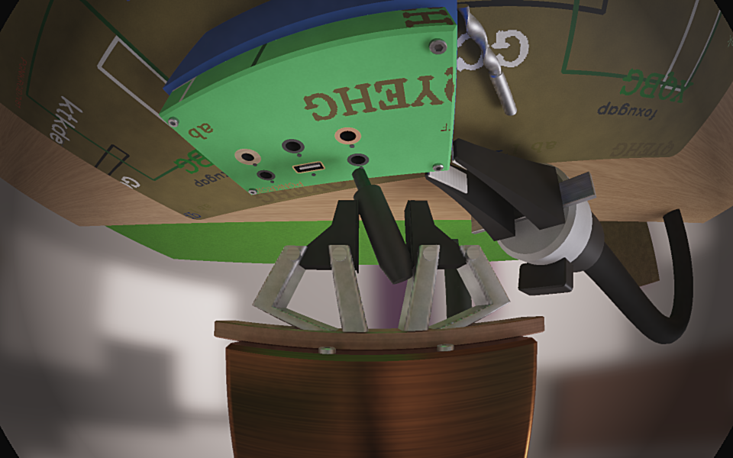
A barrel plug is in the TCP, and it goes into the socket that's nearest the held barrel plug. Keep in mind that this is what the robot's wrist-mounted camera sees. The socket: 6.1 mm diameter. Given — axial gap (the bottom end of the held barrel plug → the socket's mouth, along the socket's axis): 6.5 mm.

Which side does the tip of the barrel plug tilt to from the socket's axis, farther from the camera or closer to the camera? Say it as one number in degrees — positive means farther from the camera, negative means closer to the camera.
3.9

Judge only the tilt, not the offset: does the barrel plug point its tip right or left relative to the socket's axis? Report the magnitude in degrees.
19.4° left

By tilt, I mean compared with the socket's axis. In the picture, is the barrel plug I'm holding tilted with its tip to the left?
Yes

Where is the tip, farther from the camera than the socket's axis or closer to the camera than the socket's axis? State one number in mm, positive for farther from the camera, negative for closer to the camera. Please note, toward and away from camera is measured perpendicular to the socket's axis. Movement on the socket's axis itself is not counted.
-1

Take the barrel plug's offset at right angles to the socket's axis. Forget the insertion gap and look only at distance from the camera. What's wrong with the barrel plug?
Too close to the camera.
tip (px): [357, 171]
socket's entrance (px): [358, 159]
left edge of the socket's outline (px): [350, 159]
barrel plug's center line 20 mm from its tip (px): [375, 213]
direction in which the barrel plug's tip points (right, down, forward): [-0.33, -0.86, 0.38]
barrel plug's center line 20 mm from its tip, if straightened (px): [356, 218]
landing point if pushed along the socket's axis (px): [358, 157]
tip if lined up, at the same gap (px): [357, 173]
